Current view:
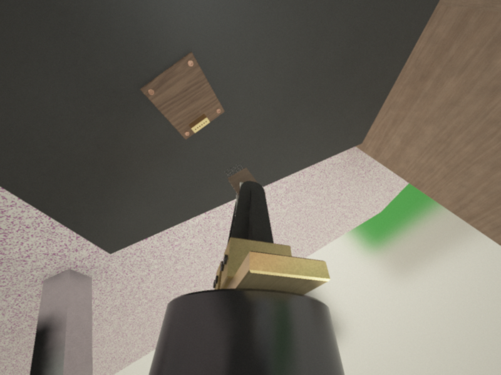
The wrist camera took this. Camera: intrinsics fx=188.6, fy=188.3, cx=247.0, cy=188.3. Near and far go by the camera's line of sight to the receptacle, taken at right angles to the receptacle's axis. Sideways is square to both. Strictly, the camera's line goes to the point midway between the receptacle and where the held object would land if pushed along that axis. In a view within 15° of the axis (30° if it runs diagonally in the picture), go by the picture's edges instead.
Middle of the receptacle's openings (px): x=200, y=125
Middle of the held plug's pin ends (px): x=232, y=167
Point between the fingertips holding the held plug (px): x=249, y=189
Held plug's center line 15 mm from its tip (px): x=241, y=180
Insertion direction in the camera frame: [-0.47, -0.67, 0.57]
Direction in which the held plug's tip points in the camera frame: [-0.51, -0.72, 0.48]
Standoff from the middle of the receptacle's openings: 68.9 mm
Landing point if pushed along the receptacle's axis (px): x=202, y=124
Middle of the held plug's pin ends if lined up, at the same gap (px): x=230, y=168
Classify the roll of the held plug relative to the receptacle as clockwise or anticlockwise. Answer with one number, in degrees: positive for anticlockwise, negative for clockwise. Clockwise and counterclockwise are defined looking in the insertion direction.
-10.5
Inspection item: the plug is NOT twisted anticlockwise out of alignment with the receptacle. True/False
True
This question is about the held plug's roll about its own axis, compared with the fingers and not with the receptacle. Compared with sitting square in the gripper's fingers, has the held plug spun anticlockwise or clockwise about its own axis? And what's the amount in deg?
Anticlockwise, 26.2 deg
